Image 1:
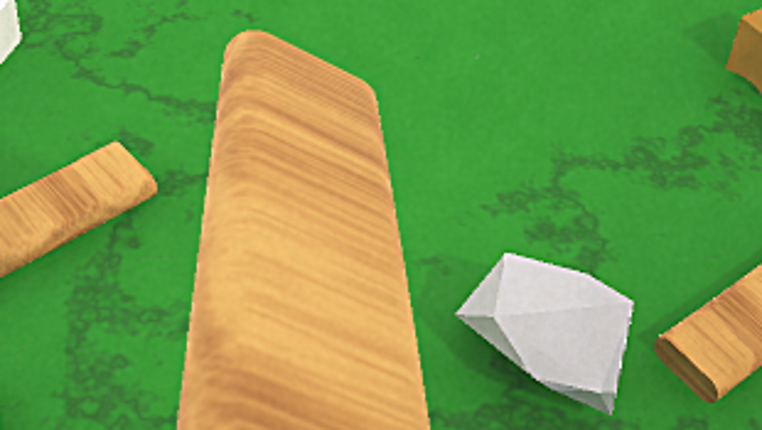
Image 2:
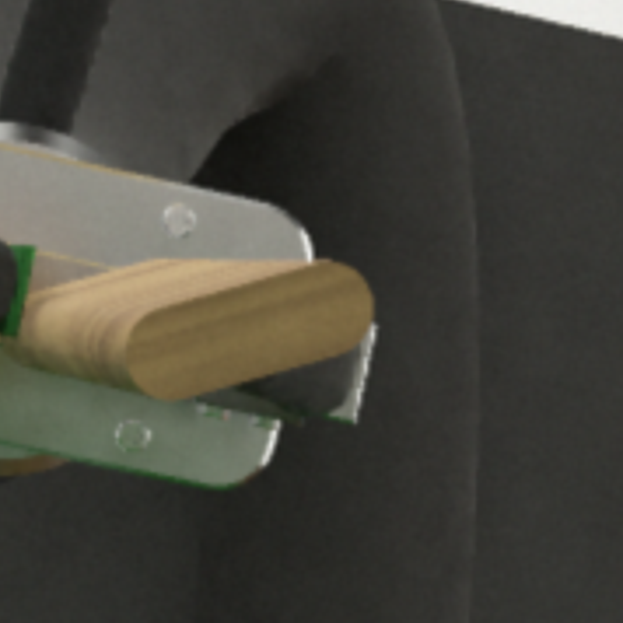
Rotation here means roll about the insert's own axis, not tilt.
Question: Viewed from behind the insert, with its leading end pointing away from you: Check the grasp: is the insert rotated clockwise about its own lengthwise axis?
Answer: yes
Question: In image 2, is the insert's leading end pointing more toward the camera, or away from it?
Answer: toward
